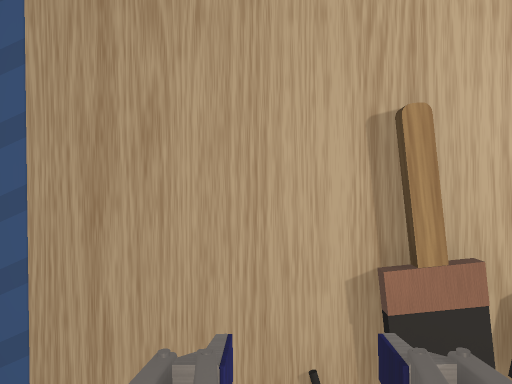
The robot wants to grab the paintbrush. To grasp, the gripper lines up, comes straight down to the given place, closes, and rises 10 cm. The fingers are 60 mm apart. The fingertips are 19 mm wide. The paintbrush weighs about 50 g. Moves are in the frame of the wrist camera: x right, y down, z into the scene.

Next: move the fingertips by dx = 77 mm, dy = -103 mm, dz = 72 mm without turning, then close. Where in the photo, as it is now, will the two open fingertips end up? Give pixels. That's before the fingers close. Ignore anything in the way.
(367, 134) and (469, 132)

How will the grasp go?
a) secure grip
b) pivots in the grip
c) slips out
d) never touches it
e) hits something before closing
a

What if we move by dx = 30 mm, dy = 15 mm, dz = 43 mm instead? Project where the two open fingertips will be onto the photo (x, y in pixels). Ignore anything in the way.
(294, 351) and (409, 350)

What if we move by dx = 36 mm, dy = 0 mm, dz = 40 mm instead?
(307, 324) and (424, 323)

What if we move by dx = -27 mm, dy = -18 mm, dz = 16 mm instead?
(176, 301) and (308, 301)

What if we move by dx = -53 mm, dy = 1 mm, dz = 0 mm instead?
(104, 357) and (248, 357)

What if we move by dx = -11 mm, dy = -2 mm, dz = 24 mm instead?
(213, 330) and (339, 330)

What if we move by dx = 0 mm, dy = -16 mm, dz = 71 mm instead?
(239, 279) and (340, 278)
